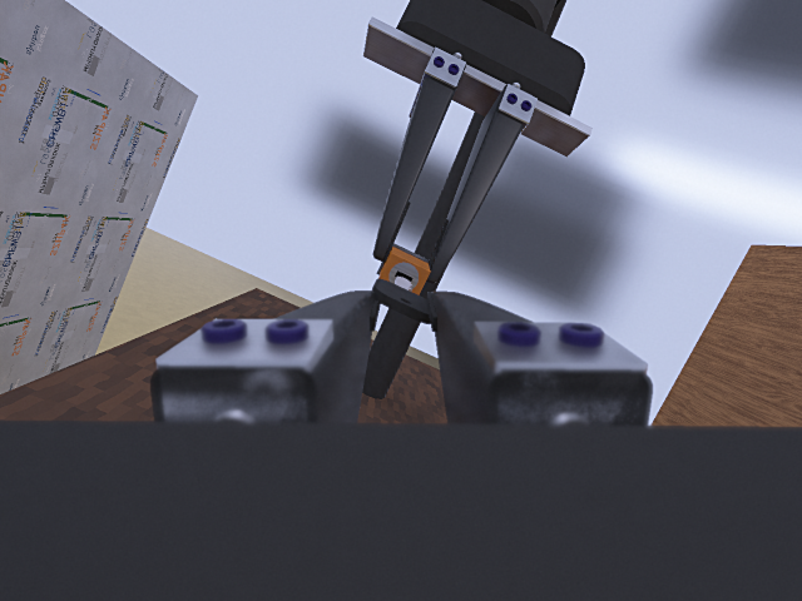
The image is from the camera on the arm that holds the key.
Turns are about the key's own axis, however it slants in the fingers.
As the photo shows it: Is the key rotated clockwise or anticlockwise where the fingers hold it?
Clockwise
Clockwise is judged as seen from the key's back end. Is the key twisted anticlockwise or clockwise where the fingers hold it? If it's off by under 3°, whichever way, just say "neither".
Clockwise
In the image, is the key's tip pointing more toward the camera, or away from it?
Away
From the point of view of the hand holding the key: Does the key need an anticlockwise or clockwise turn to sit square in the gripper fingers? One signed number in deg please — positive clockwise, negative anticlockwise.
-25
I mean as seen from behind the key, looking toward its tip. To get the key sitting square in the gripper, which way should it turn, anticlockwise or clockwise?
Anticlockwise
